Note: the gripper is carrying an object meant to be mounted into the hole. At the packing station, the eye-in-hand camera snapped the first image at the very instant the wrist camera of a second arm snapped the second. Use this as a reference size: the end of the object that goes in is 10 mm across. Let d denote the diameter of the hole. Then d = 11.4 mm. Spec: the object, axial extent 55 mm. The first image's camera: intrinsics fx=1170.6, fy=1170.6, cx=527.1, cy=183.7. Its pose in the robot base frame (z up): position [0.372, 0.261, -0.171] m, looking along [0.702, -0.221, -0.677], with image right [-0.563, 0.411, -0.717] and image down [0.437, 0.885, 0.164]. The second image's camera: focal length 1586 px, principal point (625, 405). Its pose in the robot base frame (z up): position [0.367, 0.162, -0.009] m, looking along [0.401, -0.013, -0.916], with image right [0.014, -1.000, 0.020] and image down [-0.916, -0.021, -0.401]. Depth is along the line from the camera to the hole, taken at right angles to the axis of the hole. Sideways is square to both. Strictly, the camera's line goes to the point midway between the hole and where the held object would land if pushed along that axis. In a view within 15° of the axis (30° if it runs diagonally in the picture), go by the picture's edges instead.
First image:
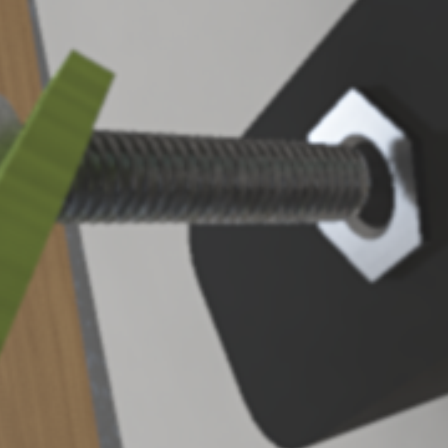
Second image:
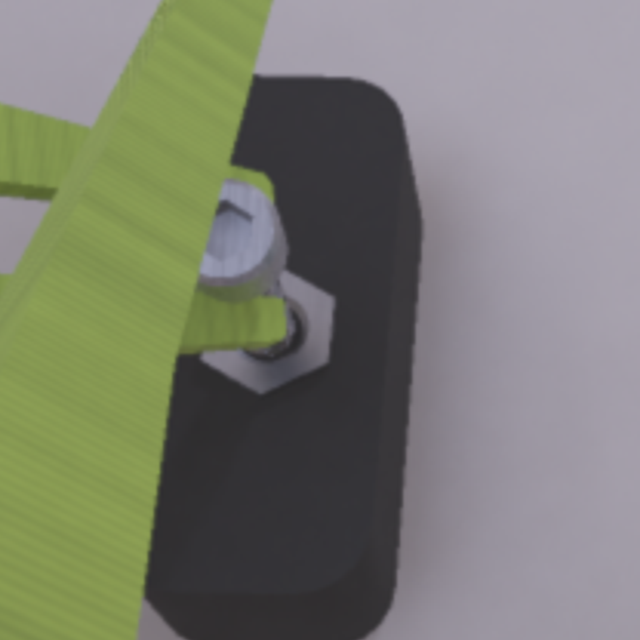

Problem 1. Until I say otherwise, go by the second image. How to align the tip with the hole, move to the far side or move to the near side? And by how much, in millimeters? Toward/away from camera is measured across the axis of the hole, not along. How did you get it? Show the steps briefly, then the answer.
The second image: tip at (265, 328), hole at (268, 328)
The first image: tip at (343, 183), hole at (362, 186)
Let g be the gap along the axis, d the offset away from the second image's camera, and s the offset to the right in the second image
s ≈ -0.5 mm
In the second image it looks 0.2 mm out along the axis: 0.48 g + 0.88 d = 0.2
In the first image it looks 2.1 mm out along the axis: 0.82 g + 0.4 d + 0.41 s = 2.1
Solving: g = 3.7 mm, d = -1.8 mm
Answer: Far side, 1.8 mm
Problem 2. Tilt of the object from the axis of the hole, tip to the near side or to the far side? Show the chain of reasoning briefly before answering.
If it were straight, the object would be seen about 29° from end-on
It's seen about 15° from end-on
Its tail end leans 29 - 15 = 14° to the near side, so its tip points to the far side
Answer: Far side
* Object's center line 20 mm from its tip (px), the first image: (208, 179)
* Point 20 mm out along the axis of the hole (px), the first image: (221, 215)
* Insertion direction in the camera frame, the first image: [0.72, -0.16, 0.68]
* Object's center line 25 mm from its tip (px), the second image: (248, 288)
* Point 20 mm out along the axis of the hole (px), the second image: (245, 273)
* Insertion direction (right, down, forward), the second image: [-0.02, 0.40, 0.92]
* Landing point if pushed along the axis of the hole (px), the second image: (269, 338)
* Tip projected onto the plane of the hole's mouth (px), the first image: (368, 178)
